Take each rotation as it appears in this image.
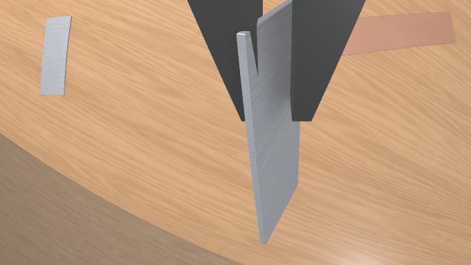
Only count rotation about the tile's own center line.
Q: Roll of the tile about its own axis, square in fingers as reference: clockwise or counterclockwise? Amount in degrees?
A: clockwise, 24.4 degrees
